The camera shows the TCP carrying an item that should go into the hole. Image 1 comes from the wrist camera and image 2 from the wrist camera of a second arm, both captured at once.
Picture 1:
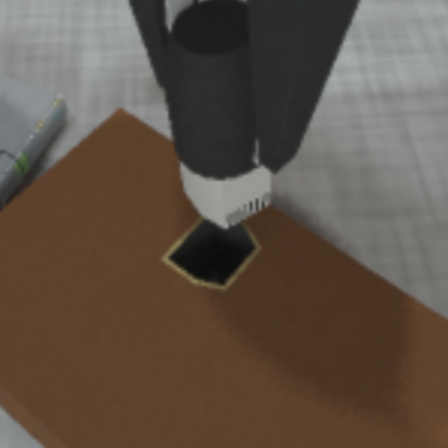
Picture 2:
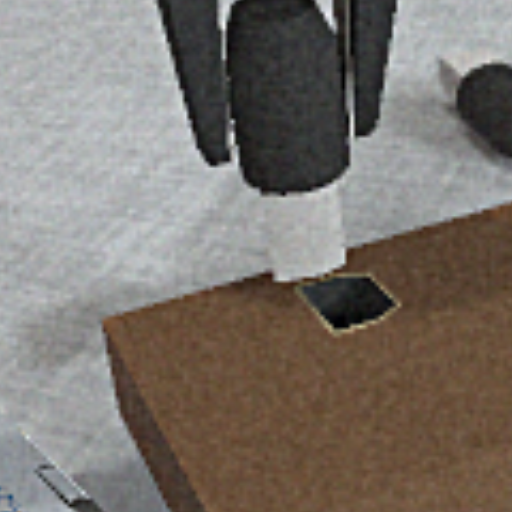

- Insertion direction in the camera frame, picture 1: [-0.02, 0.65, 0.76]

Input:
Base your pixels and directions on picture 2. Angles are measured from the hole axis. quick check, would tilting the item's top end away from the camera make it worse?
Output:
no

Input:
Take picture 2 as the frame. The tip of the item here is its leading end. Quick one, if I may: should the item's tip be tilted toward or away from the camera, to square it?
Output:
Toward

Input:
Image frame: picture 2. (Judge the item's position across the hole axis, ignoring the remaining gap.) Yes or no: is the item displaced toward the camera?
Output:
No

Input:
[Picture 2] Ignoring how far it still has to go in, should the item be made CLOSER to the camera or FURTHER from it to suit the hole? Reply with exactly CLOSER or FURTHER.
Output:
CLOSER
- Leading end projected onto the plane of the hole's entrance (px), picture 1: (231,210)

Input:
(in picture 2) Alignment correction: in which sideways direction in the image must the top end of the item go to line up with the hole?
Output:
Right
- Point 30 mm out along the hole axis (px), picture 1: (220,143)
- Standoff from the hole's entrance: 5 mm
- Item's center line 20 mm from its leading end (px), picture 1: (225,121)
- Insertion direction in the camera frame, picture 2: [0.06, 0.86, 0.51]
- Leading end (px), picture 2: (308,252)
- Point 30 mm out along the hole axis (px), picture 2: (340,114)

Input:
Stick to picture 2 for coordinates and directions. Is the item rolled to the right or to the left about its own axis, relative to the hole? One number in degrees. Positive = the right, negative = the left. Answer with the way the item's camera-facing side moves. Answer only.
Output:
-20

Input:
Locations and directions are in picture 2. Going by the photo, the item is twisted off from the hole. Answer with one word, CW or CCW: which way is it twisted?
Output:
CW
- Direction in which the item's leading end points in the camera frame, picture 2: [0.12, 0.81, 0.57]
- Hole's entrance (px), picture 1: (215,249)

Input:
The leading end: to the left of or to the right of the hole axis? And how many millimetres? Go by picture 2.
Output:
6 mm left

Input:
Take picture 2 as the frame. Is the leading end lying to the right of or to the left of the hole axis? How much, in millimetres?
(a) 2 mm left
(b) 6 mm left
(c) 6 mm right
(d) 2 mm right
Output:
b
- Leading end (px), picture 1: (232,195)
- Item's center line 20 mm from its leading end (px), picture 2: (291,138)
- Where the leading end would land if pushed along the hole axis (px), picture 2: (310,279)
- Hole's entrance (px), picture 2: (349,299)

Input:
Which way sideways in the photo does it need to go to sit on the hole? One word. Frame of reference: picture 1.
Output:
left
